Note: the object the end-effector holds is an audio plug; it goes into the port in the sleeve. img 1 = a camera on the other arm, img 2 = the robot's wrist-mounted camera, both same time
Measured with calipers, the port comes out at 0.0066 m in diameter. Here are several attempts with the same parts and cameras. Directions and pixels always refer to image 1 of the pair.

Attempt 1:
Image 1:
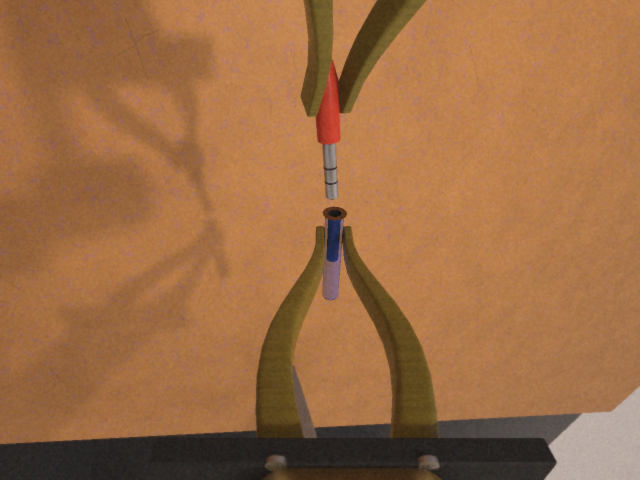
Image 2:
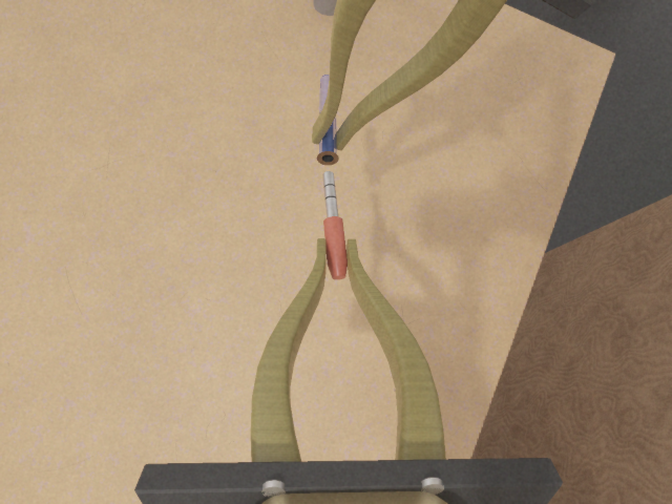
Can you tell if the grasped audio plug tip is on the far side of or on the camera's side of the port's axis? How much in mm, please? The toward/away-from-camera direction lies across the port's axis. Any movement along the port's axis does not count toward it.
3 mm to the far side
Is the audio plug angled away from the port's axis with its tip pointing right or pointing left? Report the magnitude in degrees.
5° right
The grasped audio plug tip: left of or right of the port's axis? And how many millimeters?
2 mm left
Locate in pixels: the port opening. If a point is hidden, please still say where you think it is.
(334, 213)
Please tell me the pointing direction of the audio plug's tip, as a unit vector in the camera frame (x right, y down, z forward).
[0.07, 0.78, 0.63]

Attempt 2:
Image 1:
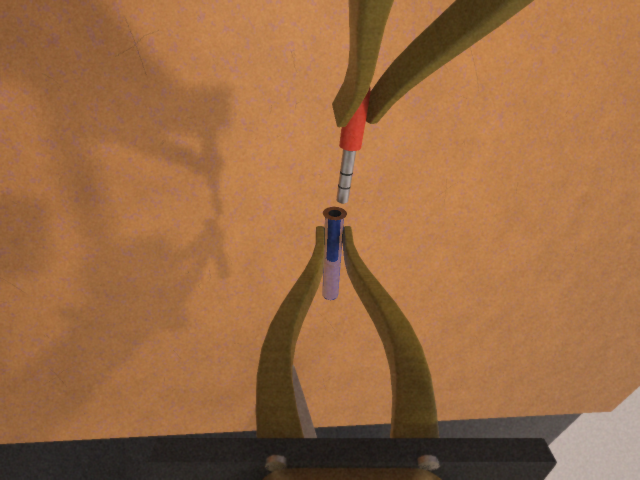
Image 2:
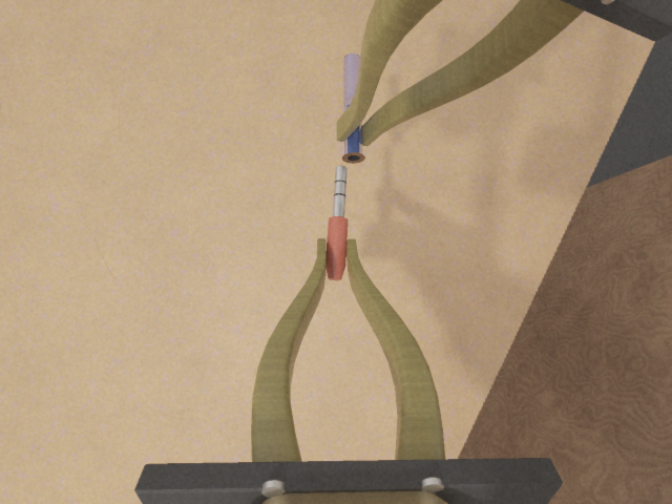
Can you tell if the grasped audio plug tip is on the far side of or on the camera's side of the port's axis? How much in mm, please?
8 mm to the far side
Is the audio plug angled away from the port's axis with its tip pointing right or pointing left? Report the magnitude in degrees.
4° left
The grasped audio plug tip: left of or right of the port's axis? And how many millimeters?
3 mm right
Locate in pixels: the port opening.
(334, 213)
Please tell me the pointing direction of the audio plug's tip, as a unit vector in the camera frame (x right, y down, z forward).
[-0.08, 0.78, 0.62]

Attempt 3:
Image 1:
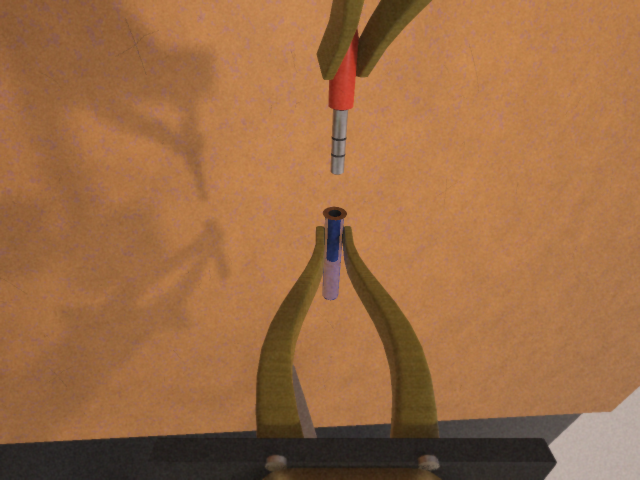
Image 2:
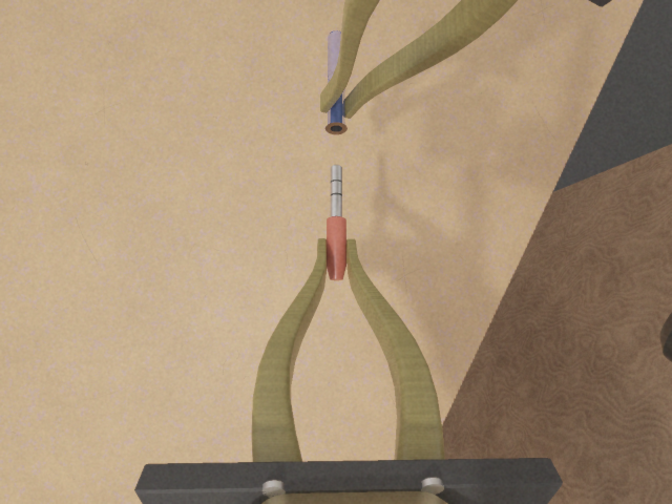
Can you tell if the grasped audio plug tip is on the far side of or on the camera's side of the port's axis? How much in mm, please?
0 mm
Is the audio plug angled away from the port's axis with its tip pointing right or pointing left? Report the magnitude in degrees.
0°
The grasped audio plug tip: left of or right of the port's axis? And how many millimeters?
0 mm
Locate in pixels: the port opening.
(334, 213)
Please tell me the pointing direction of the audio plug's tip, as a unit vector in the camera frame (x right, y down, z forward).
[-0.02, 0.79, 0.62]

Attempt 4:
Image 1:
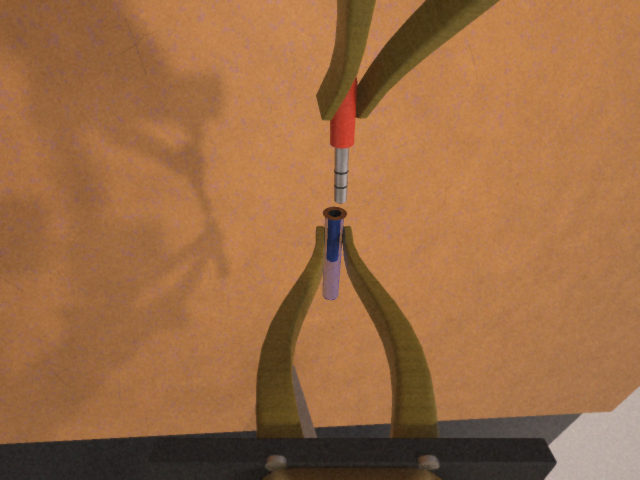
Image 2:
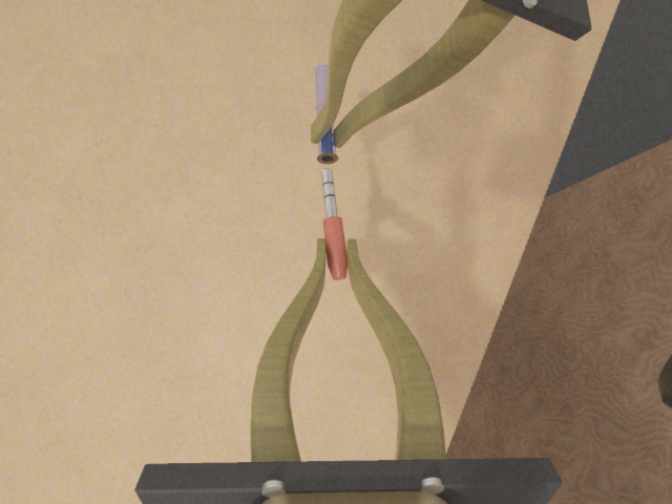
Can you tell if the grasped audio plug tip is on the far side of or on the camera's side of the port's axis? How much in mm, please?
2 mm to the camera's side
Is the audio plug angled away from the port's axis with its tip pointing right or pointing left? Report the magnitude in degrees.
2° right
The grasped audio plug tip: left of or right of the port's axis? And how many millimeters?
2 mm right
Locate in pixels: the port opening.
(334, 213)
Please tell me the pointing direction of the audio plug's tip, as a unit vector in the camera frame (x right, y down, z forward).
[0.02, 0.74, 0.67]

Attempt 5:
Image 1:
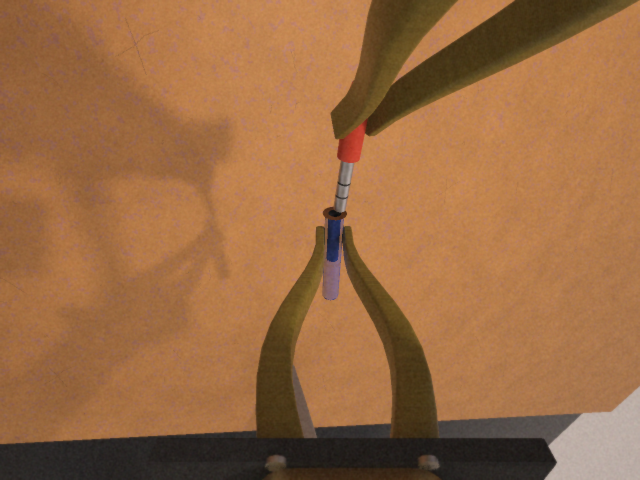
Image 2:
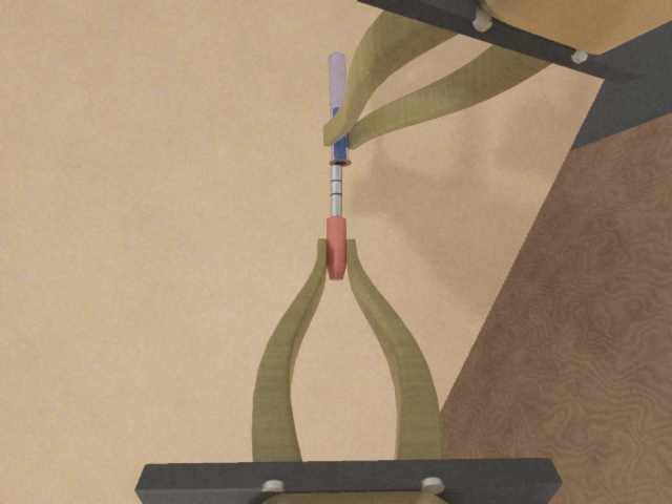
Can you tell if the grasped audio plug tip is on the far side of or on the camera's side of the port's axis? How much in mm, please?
1 mm to the far side
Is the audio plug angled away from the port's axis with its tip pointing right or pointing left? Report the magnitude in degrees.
5° left
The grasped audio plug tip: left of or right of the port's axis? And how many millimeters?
2 mm right
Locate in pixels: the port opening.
(334, 213)
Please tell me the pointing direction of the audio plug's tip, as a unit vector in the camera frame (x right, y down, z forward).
[-0.09, 0.72, 0.69]
